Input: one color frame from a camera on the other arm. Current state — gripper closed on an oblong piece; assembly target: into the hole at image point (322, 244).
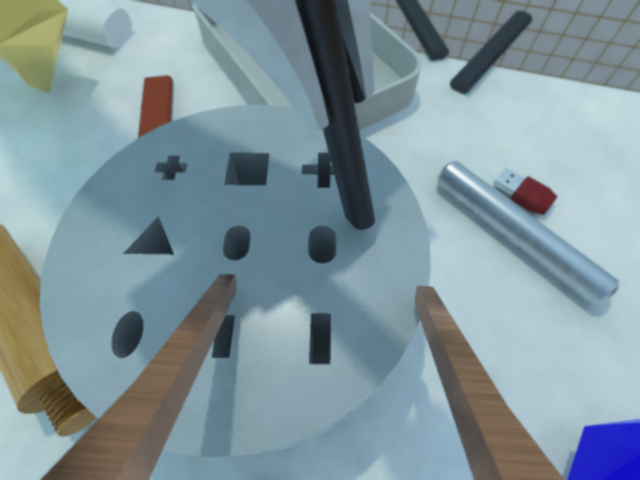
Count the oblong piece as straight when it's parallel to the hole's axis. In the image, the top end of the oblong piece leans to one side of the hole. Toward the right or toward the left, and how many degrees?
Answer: Toward the left, 14°
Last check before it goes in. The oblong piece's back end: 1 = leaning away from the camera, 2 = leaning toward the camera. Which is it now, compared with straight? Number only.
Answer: 1
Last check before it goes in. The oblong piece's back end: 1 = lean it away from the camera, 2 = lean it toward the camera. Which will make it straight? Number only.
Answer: 2
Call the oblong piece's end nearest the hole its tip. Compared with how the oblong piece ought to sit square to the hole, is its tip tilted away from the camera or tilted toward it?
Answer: Toward it
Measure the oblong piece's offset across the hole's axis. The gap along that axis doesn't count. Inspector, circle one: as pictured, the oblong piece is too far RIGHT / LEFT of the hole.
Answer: Right
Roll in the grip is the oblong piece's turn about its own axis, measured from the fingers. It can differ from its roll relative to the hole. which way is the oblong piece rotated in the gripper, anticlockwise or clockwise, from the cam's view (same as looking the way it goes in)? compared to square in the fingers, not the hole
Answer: clockwise
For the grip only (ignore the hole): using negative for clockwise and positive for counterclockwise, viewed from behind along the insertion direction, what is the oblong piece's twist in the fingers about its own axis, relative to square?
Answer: -15°
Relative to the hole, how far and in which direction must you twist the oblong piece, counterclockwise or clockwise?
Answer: Twist it 29° clockwise.
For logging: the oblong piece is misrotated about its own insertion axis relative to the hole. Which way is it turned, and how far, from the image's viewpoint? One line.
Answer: counterclockwise 29 degrees
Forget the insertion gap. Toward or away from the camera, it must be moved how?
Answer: Toward the camera
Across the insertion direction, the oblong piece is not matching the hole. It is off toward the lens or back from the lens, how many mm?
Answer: Back from the lens, 9.5 mm.
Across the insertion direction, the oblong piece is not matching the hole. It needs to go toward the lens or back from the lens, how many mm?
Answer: Toward the lens, 9.5 mm.
